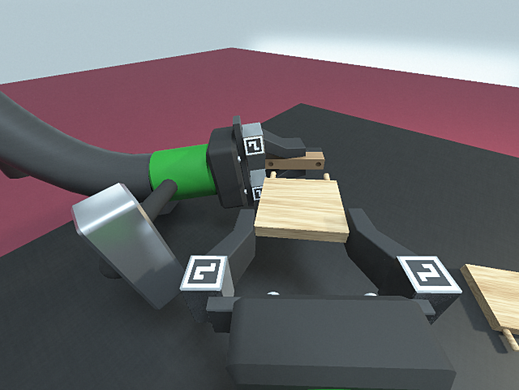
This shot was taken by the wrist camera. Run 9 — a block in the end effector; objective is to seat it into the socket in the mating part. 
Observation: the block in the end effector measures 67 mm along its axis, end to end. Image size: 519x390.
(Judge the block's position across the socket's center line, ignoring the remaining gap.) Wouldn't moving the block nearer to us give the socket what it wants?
No

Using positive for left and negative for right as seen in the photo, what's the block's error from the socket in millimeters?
-3.4 mm

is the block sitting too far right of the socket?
yes

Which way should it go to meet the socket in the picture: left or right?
Left

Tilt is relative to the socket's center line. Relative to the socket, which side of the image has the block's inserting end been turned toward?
Right

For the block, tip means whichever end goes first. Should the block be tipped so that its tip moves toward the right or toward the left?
Its tip should move toward the left.
